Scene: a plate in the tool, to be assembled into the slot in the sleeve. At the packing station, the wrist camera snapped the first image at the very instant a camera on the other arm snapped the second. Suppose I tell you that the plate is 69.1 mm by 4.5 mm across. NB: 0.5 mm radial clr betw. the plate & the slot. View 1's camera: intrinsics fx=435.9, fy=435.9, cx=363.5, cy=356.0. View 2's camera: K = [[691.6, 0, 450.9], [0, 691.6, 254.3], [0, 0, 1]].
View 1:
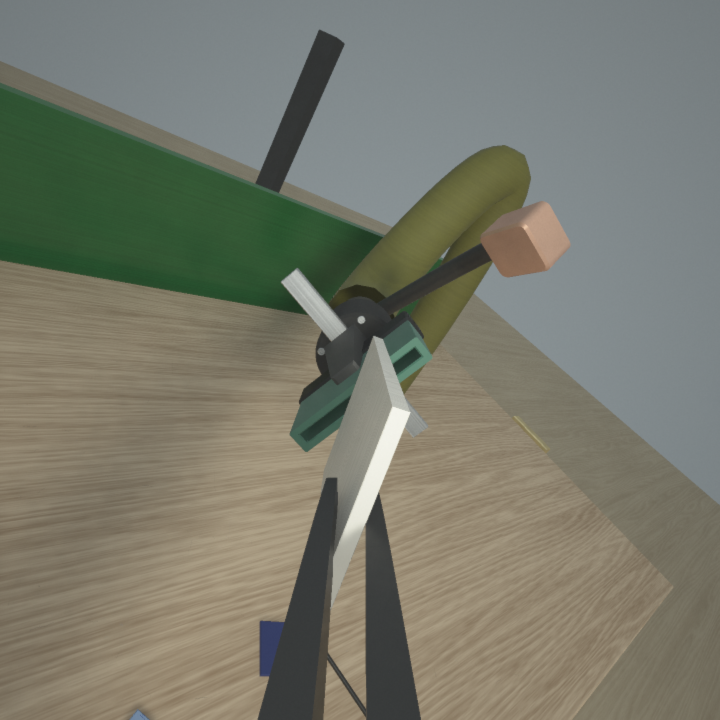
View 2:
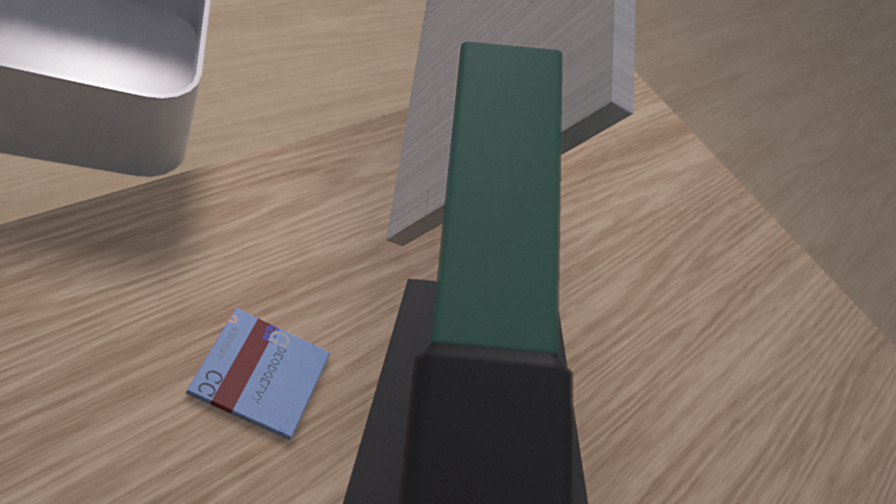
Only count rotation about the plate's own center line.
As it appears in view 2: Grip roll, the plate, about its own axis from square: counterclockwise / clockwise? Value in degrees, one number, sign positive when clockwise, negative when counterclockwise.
-19.9

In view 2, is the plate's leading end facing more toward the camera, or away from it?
Toward
